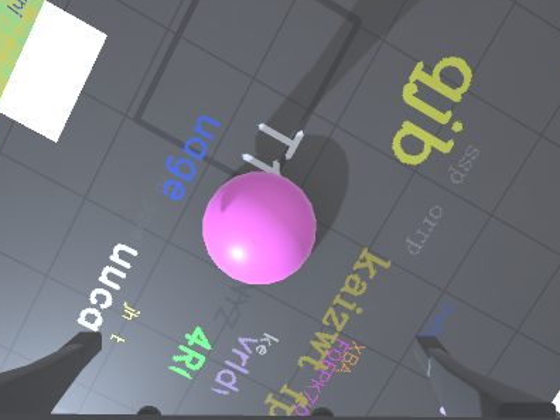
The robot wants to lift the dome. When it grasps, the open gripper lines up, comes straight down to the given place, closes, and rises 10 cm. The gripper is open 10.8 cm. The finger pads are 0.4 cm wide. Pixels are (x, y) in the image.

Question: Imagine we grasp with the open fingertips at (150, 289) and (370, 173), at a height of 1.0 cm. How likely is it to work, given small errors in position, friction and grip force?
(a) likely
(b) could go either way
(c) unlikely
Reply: b
